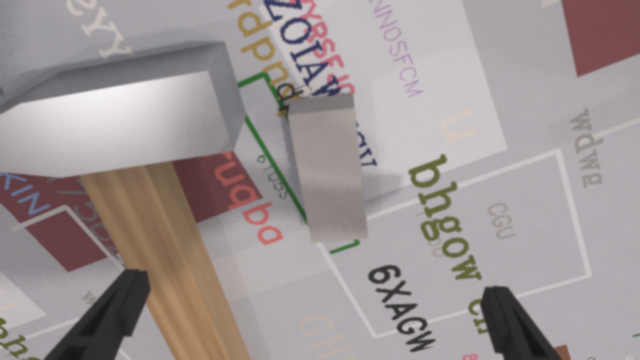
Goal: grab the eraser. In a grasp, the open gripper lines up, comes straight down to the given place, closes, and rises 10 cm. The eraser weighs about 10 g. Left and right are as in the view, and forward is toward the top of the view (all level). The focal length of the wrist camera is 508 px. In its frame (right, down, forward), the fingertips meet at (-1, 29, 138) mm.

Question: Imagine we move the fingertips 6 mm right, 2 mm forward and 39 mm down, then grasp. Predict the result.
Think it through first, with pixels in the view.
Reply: Open fingertips: (202, 192) and (471, 204)
Their height above the table: 19 mm
Way in: clear.
Between the pads: nothing. They close 7 mm short of it.
Answer: The fingers miss it, and close on air.
